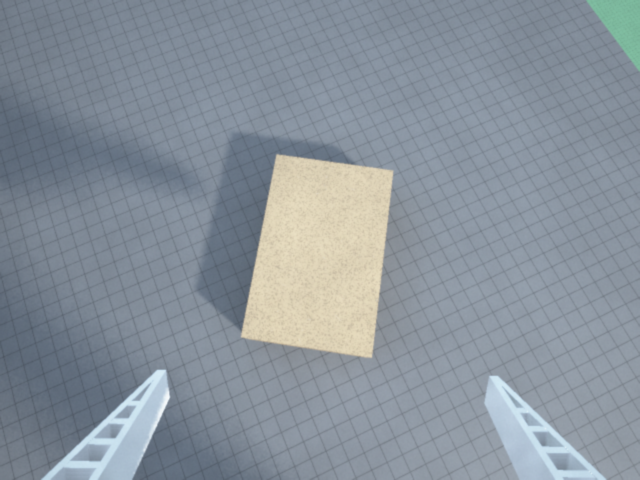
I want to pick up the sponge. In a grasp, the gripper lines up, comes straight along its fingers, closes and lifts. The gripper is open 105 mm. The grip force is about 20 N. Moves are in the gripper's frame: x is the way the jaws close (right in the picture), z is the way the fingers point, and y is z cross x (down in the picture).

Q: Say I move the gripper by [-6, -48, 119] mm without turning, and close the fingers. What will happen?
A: The fingers miss it, and close on air.

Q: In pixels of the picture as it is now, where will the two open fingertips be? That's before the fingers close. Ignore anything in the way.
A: [222, 170] and [411, 173]

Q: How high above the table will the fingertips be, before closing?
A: 46 mm
